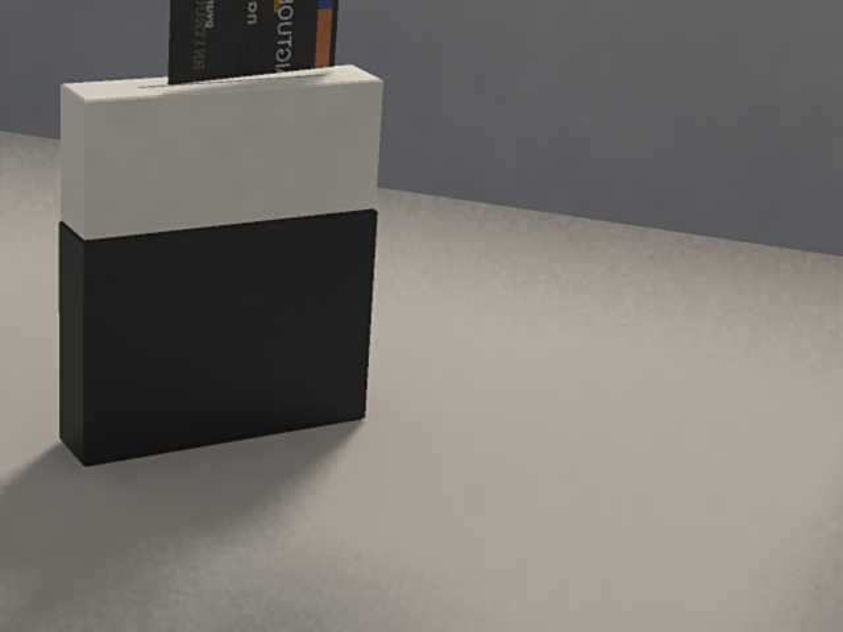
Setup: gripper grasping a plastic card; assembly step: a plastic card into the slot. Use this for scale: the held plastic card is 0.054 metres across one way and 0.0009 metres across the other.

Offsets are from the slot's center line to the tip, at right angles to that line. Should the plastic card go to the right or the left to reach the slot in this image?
The left
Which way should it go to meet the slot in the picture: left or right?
Left
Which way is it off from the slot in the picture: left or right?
Right
